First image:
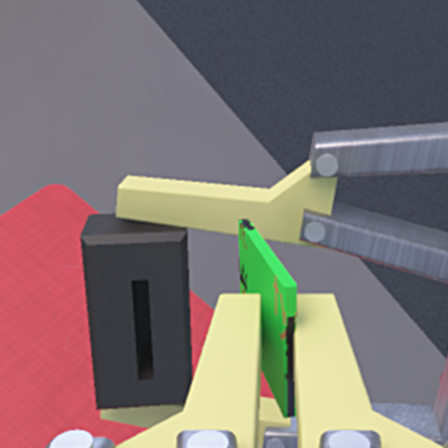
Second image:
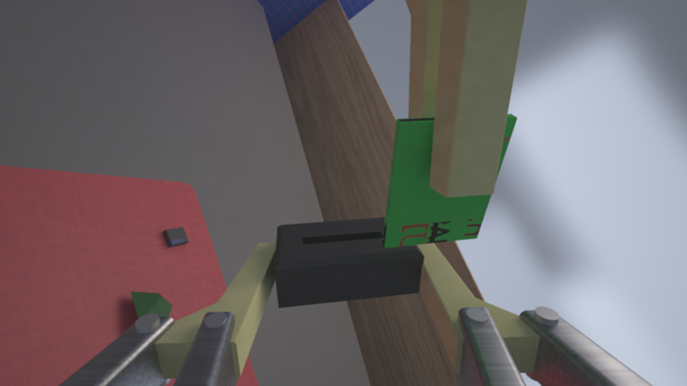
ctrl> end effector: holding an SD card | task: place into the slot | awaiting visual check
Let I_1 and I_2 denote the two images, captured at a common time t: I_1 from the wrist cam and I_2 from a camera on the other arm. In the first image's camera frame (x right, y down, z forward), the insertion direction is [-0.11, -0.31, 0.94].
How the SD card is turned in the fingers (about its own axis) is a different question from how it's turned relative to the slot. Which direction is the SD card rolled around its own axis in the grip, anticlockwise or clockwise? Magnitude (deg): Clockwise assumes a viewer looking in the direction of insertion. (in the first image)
0 degrees
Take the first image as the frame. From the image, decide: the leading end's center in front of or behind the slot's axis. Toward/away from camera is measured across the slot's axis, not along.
in front
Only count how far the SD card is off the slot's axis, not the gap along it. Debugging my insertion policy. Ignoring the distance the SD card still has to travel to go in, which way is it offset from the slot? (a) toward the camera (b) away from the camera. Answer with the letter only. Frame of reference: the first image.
a
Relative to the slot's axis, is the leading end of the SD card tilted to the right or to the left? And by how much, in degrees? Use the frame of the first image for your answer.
8 degrees left
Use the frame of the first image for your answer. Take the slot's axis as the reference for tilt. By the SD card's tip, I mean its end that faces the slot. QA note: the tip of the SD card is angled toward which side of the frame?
Left
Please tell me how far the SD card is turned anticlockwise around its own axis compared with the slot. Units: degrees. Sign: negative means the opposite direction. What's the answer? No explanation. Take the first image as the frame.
1
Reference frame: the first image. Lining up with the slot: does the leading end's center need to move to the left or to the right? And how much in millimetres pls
22.2 mm left
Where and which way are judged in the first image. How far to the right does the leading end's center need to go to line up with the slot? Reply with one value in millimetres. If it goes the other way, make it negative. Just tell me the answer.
-22.2
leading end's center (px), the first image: (244, 274)
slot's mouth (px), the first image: (143, 331)
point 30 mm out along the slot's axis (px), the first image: (134, 411)
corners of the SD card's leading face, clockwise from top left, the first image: (237, 219), (248, 218), (250, 325), (240, 326)
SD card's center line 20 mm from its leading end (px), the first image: (270, 319)
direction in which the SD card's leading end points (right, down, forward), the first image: [-0.25, -0.31, 0.92]
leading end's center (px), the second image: (429, 241)
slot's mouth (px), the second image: (342, 237)
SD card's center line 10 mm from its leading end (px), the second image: (437, 208)
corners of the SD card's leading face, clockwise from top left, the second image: (382, 242), (472, 233), (476, 239), (384, 248)
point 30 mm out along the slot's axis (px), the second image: (343, 148)
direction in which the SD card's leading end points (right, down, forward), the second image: [-0.02, 0.83, 0.55]
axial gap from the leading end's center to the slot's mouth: 12.3 mm
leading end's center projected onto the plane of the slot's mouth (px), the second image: (424, 279)
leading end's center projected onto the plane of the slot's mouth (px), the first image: (239, 251)
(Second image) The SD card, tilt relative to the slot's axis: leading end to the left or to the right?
left
